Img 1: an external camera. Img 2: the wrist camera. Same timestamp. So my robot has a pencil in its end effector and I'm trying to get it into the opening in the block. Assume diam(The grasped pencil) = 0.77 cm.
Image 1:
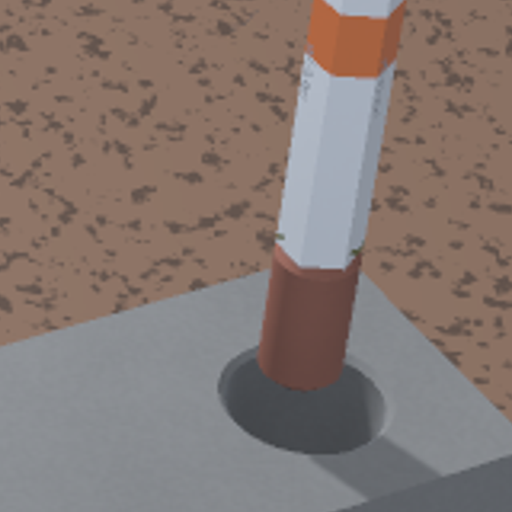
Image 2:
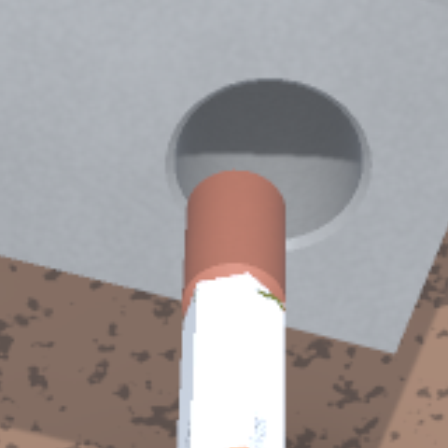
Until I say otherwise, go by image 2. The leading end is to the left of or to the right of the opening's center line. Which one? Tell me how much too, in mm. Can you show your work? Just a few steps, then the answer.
Leading end at (236, 204), opening at (268, 167)
Gap along the axis ≈ 4.6 mm
Pushed straight in, it lands at (237, 171)
Its miss has a component of 31.1 px to the left
Scale that way ≈ 12.71 px/mm
Offset = 31.1 / 12.71 = 2.4 mm
Final answer: 2.4 mm left
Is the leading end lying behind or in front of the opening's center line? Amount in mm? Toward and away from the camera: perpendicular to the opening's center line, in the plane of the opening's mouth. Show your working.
Image 2: leading end at (236, 204), opening at (268, 167)
Image 1: leading end at (298, 371), opening at (306, 396)
Let g be the gap along the axis, d the offset away from image 2's camera, and s the offset to the right in image 2
s ≈ -2.4 mm
In image 2 it looks 2.9 mm out along the axis: 0.55 g + 0.84 d + 0.01 s = 2.9
In image 1 it looks 2.2 mm out along the axis: 0.78 g - 0.36 d + 0.51 s = 2.2
Solving: g = 4.6 mm, d = 0.5 mm
Final answer: 0.5 mm behind
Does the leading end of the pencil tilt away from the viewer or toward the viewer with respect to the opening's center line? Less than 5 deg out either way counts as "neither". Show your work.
If it were straight, the pencil would be seen about 34° from end-on
It's seen about 34° from end-on
Its rear end leans 34 - 34 = 0°
Final answer: neither
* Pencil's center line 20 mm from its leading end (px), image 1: (328, 193)
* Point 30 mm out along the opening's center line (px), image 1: (350, 130)
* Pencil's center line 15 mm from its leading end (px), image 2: (233, 319)
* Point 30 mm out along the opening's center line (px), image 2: (265, 402)
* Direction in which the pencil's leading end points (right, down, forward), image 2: [0.02, -0.66, 0.75]
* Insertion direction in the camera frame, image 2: [0.02, -0.66, 0.75]
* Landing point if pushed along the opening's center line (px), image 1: (292, 410)
